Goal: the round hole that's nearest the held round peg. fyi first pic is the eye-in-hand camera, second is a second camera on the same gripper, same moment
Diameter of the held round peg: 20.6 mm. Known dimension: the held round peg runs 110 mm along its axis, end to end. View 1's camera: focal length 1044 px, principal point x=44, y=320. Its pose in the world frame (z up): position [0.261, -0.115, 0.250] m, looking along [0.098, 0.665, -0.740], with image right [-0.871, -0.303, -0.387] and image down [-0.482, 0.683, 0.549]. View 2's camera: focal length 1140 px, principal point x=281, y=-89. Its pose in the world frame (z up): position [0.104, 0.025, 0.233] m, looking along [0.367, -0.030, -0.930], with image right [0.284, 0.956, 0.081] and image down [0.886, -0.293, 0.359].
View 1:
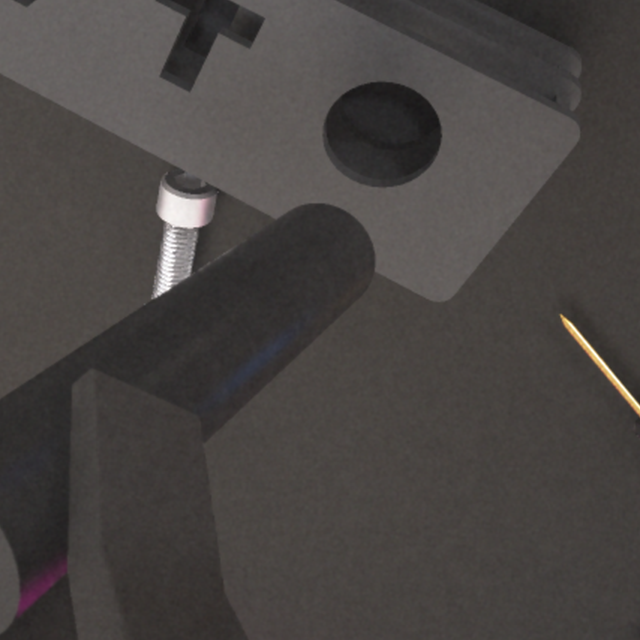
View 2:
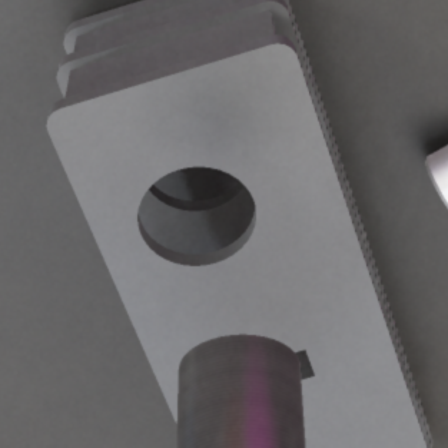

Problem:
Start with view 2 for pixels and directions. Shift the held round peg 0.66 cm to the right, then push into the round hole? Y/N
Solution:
No. That move goes the wrong way. Swing the held round peg's rear end 16° nearer to the camera, pivoting on its tip. Move the held round peg 0.66 cm to the left. Then push it straight in.
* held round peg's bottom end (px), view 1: x=320, y=257
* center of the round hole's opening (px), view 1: x=380, y=136
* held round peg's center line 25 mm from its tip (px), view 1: x=265, y=299
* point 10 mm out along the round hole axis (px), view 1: x=373, y=156
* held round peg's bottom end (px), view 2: x=239, y=369
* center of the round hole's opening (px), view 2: x=197, y=217
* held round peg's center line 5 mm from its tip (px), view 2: x=240, y=397
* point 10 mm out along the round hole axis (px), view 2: x=197, y=248
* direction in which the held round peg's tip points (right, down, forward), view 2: [-0.05, -0.60, 0.80]
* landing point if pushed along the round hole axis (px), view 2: x=229, y=214
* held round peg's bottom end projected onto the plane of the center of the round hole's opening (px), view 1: x=358, y=156
